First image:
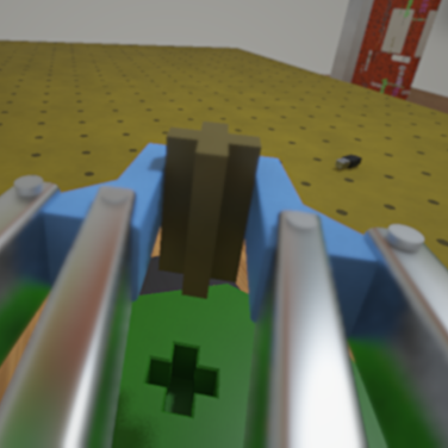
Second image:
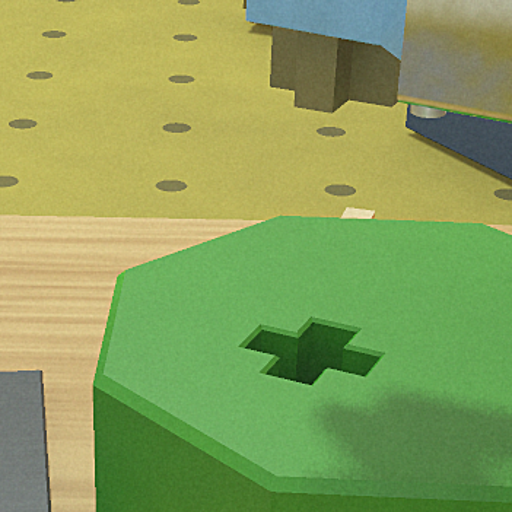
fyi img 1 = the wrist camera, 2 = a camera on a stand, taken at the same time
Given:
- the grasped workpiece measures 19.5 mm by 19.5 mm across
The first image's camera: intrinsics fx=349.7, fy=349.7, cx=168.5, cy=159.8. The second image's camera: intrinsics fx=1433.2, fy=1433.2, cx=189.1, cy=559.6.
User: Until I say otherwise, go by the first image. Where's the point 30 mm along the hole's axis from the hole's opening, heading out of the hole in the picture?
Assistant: [190, 304]

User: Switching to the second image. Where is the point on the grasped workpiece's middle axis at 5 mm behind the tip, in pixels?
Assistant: [339, 57]

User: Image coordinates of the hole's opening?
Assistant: [311, 349]

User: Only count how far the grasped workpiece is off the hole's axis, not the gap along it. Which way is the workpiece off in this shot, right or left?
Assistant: It's off to the right.

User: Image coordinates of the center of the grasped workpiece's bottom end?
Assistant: [337, 91]

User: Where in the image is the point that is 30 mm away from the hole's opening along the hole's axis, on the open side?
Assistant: [324, 178]

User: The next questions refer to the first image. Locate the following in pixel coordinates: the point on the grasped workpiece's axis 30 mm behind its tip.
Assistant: [210, 162]

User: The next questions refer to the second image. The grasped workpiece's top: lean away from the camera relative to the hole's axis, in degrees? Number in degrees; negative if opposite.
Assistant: 0

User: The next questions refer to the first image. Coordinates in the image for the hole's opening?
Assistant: [182, 375]

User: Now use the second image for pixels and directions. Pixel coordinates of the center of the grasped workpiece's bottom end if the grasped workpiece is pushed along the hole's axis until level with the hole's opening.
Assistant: [317, 349]

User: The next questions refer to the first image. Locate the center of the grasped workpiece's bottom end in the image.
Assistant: [197, 268]

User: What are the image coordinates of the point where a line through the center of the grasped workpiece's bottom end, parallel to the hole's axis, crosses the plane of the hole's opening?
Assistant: [184, 378]
